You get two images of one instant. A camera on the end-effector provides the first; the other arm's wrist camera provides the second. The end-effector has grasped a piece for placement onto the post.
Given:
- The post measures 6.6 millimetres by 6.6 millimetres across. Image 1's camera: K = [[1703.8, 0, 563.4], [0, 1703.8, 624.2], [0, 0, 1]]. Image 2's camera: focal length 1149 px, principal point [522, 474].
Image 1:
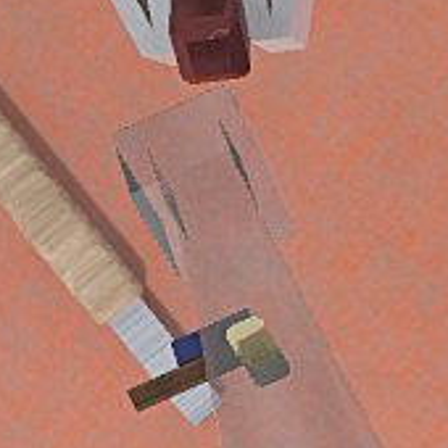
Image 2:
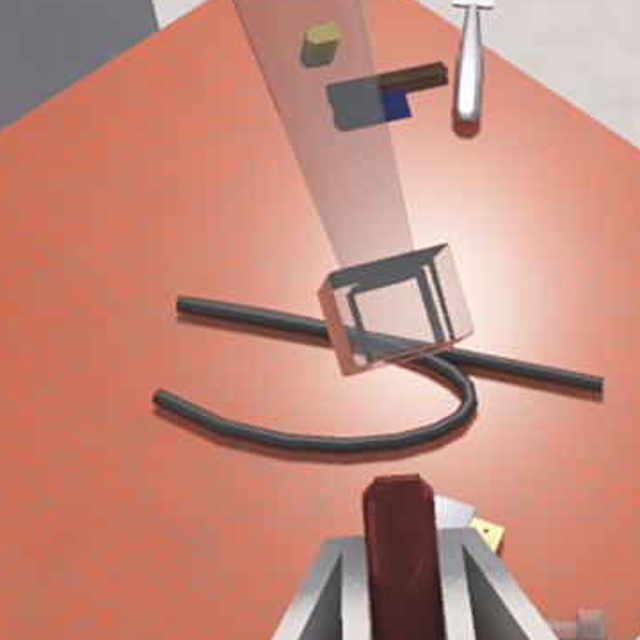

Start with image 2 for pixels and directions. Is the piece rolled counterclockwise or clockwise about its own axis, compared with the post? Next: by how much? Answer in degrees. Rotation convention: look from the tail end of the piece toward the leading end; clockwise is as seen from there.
counterclockwise, 11 degrees
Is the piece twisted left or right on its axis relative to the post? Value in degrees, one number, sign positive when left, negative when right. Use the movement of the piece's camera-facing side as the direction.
-11
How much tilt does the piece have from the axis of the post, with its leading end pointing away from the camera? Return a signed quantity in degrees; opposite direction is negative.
-7
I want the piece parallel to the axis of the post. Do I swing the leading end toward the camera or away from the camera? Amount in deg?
away, 7 degrees
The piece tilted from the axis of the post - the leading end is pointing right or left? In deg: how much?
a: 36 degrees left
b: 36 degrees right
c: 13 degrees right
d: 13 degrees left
c
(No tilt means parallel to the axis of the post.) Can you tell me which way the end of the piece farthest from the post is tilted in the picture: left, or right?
Left
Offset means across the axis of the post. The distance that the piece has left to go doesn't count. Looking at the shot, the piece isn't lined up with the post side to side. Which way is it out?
Right
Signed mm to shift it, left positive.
1.8 mm
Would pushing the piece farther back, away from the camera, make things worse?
Yes
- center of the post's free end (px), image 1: [209, 58]
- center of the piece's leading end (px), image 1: [194, 153]
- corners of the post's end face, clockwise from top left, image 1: [182, 41], [226, 35], [236, 74], [193, 80]
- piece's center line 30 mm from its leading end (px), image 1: [278, 390]
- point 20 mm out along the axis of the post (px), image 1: [205, 186]
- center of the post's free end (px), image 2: [396, 477]
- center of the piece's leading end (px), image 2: [407, 356]
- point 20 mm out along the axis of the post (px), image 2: [380, 255]
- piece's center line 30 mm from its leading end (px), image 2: [310, 39]
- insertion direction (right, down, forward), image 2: [0.06, 0.99, 0.16]
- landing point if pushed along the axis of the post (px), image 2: [415, 472]
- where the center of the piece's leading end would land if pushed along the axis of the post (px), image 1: [197, 86]
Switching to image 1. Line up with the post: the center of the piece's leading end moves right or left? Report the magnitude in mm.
right, 1.0 mm
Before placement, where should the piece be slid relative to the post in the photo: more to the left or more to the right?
It should be slid more to the right.
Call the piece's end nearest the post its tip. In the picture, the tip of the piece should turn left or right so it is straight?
right
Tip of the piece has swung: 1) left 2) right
1
